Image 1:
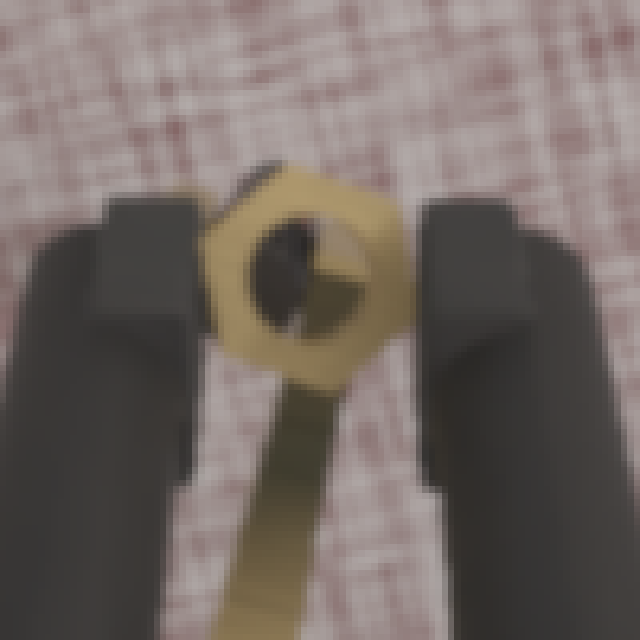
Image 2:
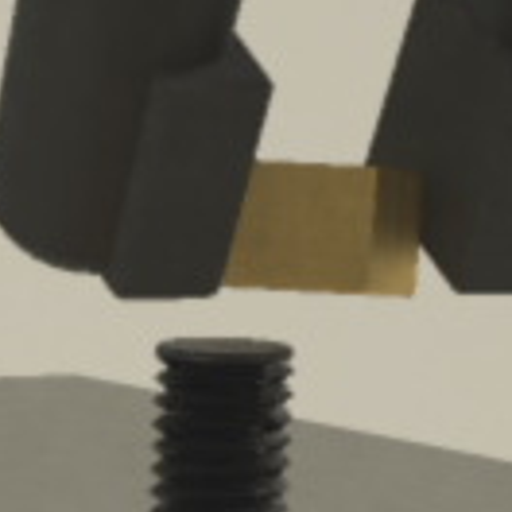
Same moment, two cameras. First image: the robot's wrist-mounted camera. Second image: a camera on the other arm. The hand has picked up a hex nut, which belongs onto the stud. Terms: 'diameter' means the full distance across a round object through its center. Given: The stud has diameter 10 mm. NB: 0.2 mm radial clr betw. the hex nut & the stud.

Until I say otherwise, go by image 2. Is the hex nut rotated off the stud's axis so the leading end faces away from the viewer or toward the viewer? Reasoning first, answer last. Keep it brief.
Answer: If it were straight, the hex nut would be seen about 84° from end-on
It's seen about 90° from end-on
Its tail end leans 90 - 84 = 6° away from the viewer, so its leading end points toward the viewer
=> toward
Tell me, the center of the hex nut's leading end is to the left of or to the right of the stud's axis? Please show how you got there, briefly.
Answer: Leading end at [282, 290], stud at [225, 344]
Gap along the axis ≈ 3.4 mm
Pushed straight on, it lands at [280, 339]
Its miss has a component of 54.7 px to the right
Scale that way ≈ 14.48 px/mm
Offset = 54.7 / 14.48 = 3.8 mm
=> right
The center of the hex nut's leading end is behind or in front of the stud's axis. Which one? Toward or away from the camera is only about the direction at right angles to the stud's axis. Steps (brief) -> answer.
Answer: Leading end at [282, 290], stud at [225, 344]
Gap along the axis ≈ 3.4 mm
Pushed straight on, it lands at [280, 339]
Its miss has a component of 6.8 px away from the viewer
Scale that way ≈ 1.73 px/mm
Offset = 6.8 / 1.73 = 3.9 mm
=> behind
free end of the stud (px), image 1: [245, 294]
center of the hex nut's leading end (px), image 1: [305, 275]
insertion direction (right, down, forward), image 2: [-0.01, 0.98, 0.22]
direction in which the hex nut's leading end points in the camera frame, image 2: [-0.06, 0.99, 0.13]
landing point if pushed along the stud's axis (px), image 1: [305, 271]
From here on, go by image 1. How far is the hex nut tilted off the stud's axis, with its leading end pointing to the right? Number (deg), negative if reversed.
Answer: -4
